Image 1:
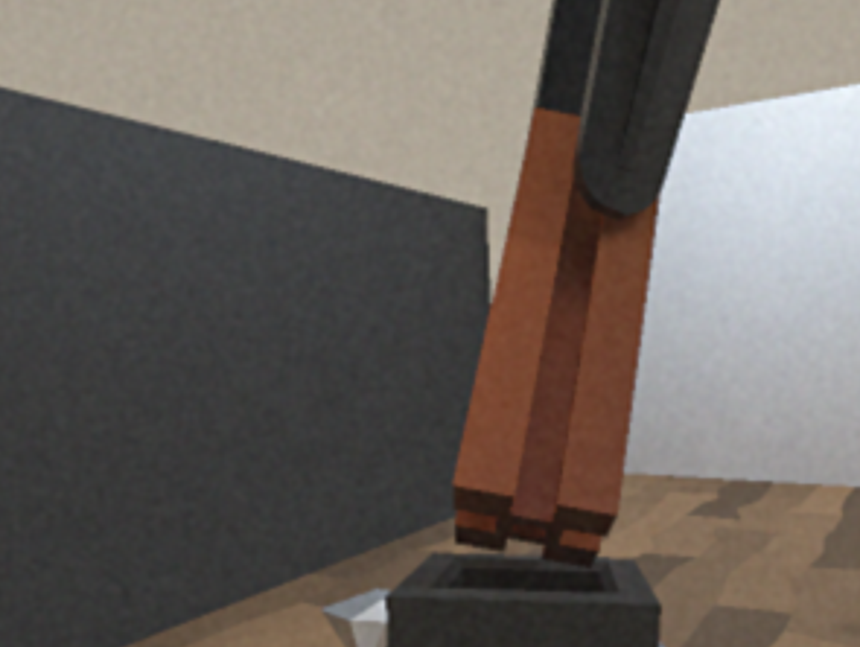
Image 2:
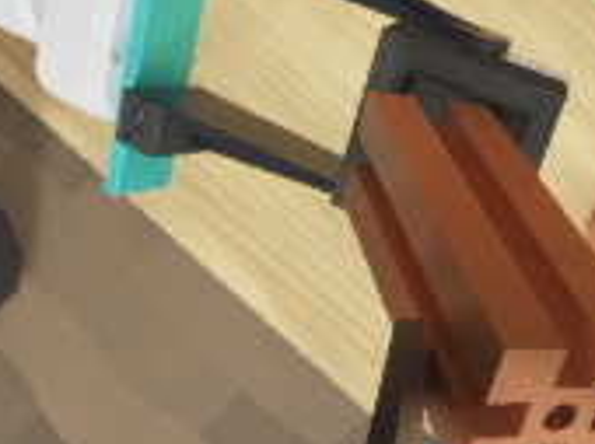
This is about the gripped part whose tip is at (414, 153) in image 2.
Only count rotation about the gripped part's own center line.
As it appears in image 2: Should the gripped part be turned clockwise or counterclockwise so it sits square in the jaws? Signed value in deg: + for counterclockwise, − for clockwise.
19

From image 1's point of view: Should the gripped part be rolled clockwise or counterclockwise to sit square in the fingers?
clockwise

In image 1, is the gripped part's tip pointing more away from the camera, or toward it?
toward

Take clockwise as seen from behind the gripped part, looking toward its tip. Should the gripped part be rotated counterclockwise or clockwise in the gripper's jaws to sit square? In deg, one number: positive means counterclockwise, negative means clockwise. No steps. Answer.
19

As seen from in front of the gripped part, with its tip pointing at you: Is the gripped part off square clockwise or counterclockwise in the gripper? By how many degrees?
counterclockwise, 19°
